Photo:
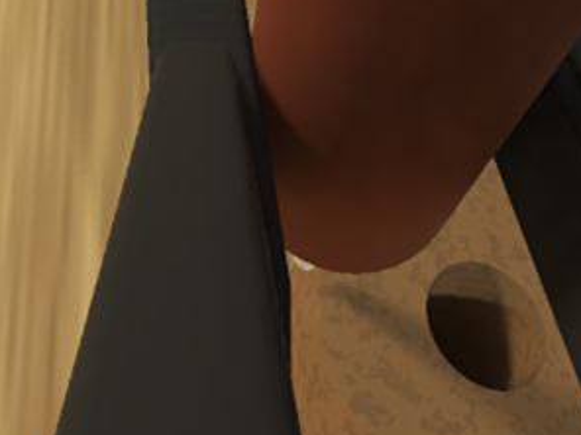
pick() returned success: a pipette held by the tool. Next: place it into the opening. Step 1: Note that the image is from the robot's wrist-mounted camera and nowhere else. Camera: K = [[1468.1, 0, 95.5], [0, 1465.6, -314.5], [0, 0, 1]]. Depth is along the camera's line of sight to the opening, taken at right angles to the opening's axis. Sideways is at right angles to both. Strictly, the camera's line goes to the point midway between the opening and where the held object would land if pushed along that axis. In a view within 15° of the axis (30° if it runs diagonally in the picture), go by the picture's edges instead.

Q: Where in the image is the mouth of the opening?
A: (486, 324)

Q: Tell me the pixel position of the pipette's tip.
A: (306, 258)

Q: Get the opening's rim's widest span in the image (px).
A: 143 px

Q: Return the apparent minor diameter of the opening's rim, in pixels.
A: 104 px

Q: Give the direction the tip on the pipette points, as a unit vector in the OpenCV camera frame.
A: [0.04, 0.53, 0.84]

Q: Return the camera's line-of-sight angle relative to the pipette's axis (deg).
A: 12°

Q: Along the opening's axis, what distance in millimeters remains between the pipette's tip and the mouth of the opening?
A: 3.0 mm

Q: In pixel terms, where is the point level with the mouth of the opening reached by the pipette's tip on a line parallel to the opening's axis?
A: (295, 272)

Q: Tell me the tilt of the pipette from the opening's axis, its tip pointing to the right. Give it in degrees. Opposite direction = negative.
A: 1

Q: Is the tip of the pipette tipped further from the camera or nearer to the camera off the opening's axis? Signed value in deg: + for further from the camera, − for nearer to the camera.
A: 21

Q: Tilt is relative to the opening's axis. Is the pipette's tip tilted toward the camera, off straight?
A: No.

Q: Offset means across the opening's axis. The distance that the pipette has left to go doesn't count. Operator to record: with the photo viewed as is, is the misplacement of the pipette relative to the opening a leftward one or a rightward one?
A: Leftward

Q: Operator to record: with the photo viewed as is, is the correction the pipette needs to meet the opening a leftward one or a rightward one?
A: Rightward
